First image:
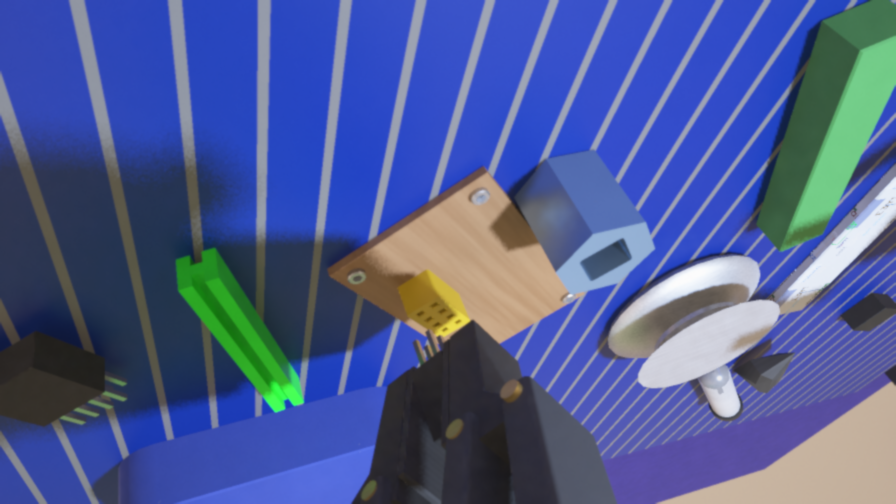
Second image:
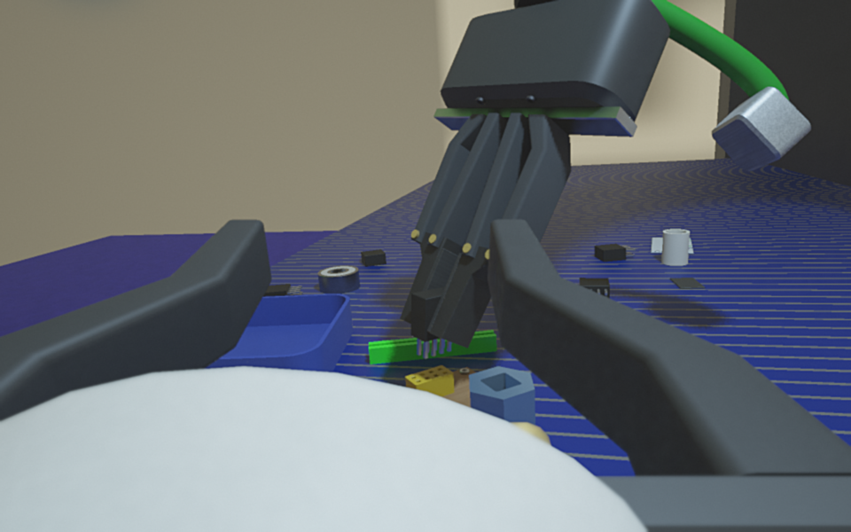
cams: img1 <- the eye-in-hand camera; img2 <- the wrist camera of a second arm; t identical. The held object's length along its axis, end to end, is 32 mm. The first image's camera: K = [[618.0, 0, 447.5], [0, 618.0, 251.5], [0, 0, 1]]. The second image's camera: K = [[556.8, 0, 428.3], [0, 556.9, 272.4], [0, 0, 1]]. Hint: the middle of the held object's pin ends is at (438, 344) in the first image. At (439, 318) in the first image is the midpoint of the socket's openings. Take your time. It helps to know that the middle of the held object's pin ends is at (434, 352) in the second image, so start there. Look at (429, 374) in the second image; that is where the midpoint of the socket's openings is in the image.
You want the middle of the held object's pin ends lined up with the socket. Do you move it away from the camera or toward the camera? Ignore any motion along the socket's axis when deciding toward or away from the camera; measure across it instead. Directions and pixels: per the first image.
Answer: Away
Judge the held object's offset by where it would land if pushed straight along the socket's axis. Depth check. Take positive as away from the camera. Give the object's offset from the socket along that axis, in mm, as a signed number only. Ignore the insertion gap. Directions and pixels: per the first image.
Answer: -3.8
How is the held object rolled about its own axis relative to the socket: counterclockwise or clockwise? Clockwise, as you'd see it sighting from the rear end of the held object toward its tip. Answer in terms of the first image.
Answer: Counterclockwise
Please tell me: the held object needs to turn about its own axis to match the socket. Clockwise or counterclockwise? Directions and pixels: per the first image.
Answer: Clockwise
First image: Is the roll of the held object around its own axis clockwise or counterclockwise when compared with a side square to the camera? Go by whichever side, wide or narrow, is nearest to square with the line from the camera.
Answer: Counterclockwise
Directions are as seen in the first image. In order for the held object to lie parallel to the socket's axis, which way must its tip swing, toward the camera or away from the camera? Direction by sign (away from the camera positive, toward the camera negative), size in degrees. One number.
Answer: -5
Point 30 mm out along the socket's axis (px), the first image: (473, 404)
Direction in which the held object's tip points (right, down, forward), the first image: [-0.31, -0.69, 0.66]
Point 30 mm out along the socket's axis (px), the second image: (425, 318)
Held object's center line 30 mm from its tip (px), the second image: (435, 295)
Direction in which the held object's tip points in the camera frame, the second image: [-0.02, 0.97, 0.26]
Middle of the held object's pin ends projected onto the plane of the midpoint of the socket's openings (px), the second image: (435, 371)
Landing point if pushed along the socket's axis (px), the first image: (428, 316)
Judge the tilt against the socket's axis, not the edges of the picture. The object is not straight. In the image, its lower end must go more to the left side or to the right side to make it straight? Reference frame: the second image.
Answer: right
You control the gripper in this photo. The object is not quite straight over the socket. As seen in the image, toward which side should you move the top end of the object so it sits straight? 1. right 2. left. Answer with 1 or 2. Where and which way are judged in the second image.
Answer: 2
